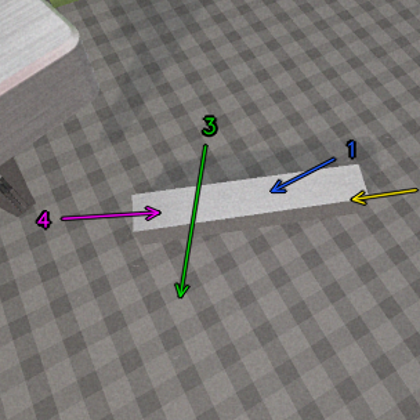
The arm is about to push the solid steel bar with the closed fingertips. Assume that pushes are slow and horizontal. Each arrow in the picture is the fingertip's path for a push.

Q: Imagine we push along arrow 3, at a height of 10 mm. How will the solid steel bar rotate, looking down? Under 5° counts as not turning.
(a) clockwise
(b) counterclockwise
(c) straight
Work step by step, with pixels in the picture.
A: The push goes from [205, 145] to [180, 296].
In the picture, it goes mostly down.
The center of mass is at [251, 204].
The push's line passes left of the center of mass.
Pushing down, left of the center of mass, turns it counterclockwise.
Answer: b
